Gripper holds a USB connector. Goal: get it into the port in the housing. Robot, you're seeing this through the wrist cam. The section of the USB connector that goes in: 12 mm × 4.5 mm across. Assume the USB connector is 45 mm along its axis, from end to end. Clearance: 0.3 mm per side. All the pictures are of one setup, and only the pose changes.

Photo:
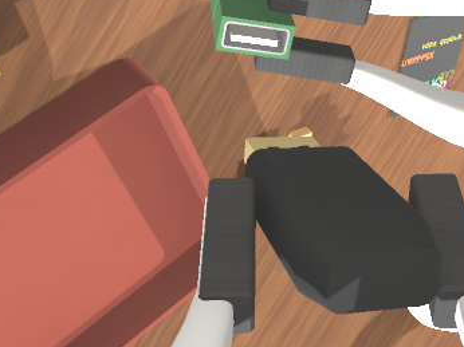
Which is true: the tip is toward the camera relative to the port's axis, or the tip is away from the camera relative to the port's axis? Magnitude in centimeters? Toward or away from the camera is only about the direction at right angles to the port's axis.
0.76 cm away
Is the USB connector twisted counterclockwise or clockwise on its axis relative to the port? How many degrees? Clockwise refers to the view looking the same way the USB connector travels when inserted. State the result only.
4.8° counterclockwise
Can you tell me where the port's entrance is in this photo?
(255, 38)
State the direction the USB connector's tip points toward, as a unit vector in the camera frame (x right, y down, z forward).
[-0.29, -0.22, 0.93]

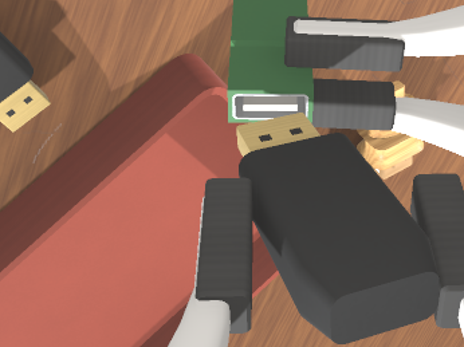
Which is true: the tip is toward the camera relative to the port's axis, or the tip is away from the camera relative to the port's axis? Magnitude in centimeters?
0.00 cm
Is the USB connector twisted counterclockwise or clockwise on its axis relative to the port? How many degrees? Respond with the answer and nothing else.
1.7° counterclockwise
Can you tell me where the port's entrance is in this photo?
(270, 107)
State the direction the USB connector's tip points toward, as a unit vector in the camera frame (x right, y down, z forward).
[-0.33, -0.39, 0.86]

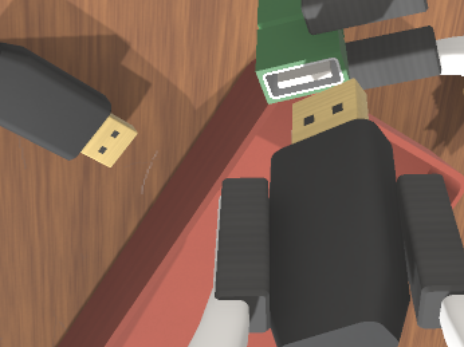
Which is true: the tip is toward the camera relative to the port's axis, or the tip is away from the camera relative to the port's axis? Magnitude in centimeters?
0.08 cm away
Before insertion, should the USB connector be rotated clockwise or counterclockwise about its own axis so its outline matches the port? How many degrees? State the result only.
15.1° clockwise
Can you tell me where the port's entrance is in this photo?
(303, 78)
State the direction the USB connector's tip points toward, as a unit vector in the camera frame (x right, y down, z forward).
[0.02, -0.64, 0.77]

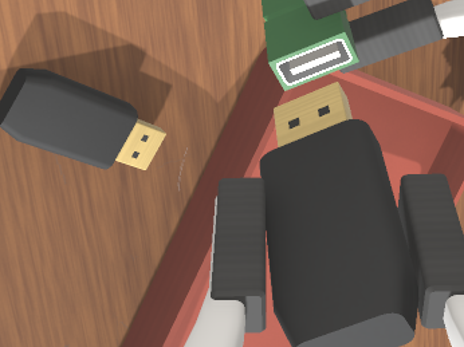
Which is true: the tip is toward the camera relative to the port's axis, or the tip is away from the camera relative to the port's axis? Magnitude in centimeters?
0.15 cm toward
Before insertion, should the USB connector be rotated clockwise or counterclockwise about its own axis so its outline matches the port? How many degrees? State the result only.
1.6° clockwise
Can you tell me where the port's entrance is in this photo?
(314, 62)
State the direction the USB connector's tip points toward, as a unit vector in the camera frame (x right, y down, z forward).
[-0.10, -0.60, 0.79]

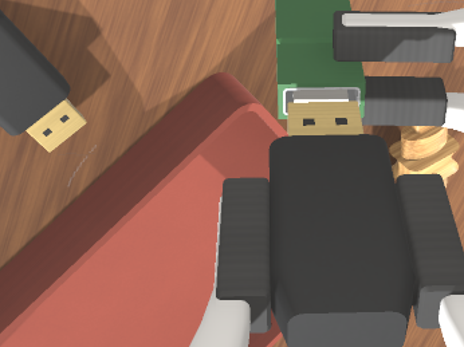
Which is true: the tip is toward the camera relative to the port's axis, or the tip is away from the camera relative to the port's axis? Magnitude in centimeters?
0.00 cm
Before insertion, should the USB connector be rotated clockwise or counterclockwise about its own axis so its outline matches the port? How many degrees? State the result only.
0.0°
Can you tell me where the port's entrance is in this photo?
(321, 101)
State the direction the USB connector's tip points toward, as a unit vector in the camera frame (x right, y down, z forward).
[-0.02, -0.53, 0.85]
